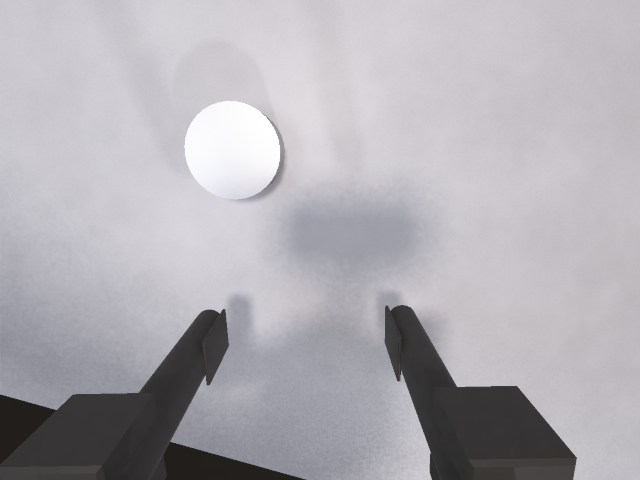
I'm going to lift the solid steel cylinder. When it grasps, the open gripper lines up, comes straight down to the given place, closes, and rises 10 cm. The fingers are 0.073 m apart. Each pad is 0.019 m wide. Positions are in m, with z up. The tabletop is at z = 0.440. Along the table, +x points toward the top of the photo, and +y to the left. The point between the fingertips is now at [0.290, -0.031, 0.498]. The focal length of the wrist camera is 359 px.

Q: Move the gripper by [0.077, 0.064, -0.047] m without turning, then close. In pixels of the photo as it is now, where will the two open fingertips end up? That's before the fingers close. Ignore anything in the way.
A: [124, 157] and [258, 153]

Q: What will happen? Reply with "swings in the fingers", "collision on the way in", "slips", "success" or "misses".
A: collision on the way in

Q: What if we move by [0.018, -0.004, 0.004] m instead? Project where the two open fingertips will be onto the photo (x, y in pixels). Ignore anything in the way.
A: [231, 293] and [396, 290]

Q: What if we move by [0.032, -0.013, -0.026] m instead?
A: [262, 247] and [404, 244]
